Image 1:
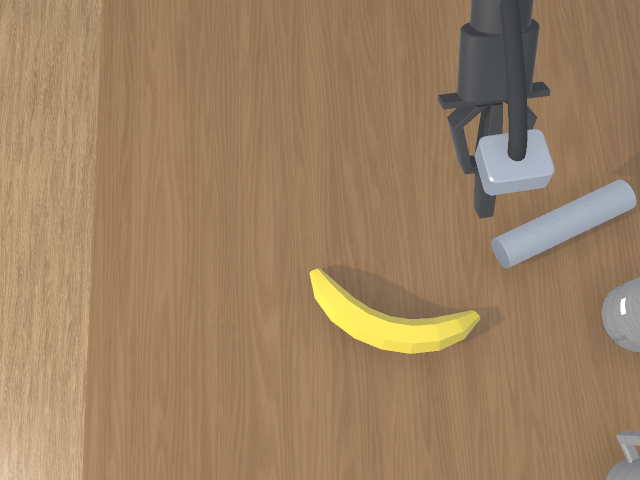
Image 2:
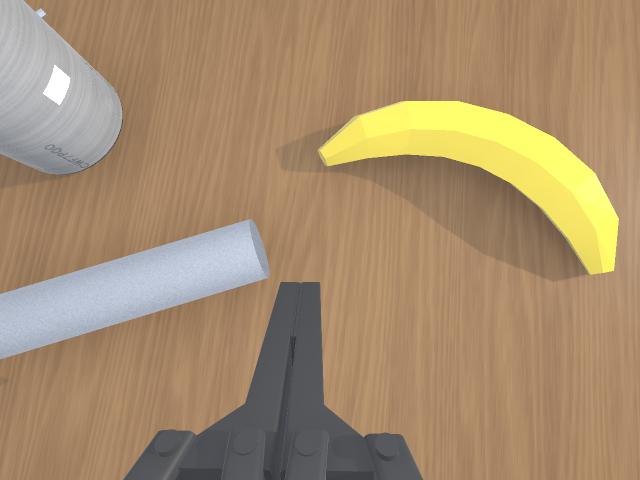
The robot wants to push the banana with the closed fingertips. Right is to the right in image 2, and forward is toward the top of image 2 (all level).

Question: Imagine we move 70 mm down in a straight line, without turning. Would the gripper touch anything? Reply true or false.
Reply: false
